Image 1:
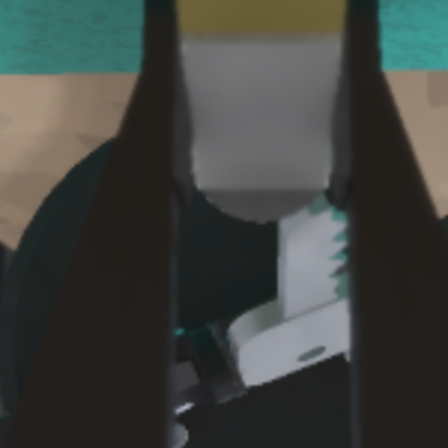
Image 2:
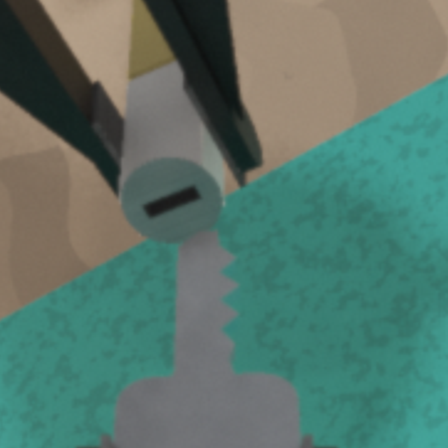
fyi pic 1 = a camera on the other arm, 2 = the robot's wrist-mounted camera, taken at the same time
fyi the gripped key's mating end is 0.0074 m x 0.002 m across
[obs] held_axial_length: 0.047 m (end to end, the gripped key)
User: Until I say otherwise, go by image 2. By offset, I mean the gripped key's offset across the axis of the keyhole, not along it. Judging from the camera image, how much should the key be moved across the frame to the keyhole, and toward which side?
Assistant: 4.8 mm toward the left

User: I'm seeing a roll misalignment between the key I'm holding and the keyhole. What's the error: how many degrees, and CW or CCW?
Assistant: 22.1° CW

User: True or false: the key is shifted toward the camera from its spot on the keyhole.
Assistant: True

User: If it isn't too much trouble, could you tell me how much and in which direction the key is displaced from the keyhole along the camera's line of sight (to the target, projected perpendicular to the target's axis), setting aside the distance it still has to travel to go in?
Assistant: 2.7 mm toward the camera

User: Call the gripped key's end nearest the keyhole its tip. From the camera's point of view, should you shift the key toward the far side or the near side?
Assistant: The far side
